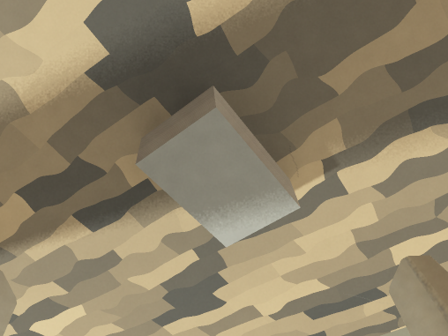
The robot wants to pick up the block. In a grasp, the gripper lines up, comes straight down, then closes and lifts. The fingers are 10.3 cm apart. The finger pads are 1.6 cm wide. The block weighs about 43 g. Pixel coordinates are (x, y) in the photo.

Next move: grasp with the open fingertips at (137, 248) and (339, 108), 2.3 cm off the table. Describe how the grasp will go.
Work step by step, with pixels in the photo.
Way in: clear.
Between the pads: nothing. They close 0.3 cm short of it.
Answer: The fingers miss it, and close on air.
